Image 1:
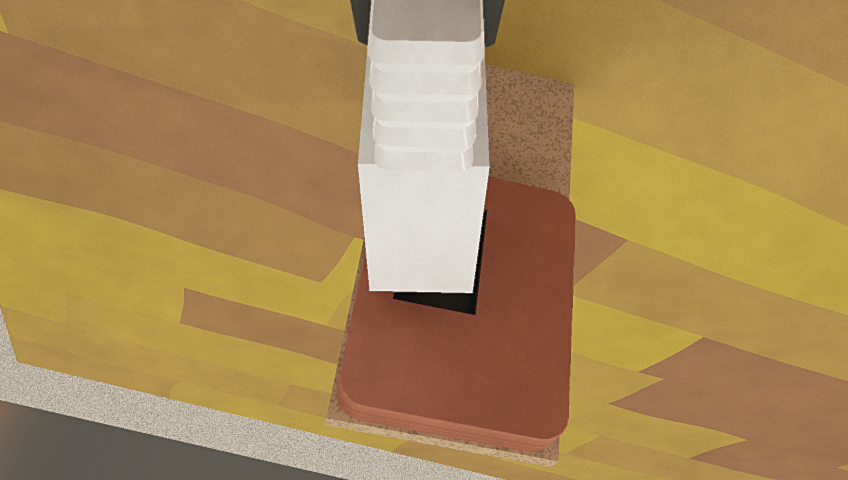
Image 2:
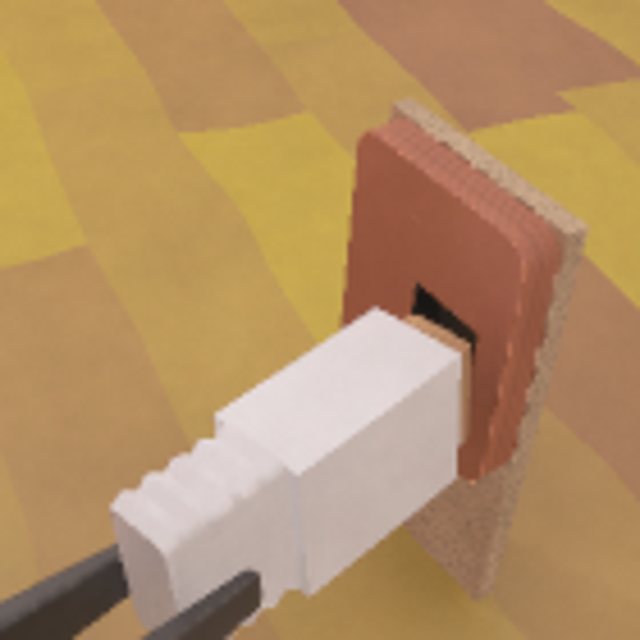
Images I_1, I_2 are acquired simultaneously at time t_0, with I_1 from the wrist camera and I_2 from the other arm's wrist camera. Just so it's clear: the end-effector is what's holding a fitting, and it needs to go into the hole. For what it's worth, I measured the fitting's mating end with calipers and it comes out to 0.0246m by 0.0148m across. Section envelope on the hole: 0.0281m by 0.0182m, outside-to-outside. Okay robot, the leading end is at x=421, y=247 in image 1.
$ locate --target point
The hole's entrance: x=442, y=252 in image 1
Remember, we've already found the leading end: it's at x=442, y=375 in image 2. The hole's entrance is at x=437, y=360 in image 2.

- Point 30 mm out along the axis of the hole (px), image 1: x=470, y=179
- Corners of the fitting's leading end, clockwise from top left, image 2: x=416, y=314, x=471, y=344, x=468, y=433, x=416, y=403
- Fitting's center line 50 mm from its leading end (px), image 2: x=257, y=512
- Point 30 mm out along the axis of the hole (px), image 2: x=317, y=418
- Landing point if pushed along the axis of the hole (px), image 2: x=454, y=369
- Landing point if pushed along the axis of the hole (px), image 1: x=419, y=253

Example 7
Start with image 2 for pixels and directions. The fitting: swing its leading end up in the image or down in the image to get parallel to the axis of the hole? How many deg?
Down, 9°

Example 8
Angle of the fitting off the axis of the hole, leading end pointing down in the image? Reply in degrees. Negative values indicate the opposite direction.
-9

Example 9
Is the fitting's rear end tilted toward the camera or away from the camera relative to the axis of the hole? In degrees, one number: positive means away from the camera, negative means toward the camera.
-4

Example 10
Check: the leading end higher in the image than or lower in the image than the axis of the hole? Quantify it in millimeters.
Lower, 3.2 mm

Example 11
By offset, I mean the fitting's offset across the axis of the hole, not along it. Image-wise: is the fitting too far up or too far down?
Too far down

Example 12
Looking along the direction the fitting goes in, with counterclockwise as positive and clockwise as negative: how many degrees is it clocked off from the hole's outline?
7°

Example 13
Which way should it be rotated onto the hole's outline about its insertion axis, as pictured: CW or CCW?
CW

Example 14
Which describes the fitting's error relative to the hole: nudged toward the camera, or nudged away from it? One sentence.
It's nudged toward the camera.

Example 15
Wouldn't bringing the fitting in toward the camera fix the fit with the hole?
No

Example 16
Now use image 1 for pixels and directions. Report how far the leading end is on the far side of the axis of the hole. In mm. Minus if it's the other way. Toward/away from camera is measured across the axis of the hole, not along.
-2.4

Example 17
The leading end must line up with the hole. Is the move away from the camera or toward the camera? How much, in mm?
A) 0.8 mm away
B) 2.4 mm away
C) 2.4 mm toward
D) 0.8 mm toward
B

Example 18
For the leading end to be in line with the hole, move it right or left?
Right

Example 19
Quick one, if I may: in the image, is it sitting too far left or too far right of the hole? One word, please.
left
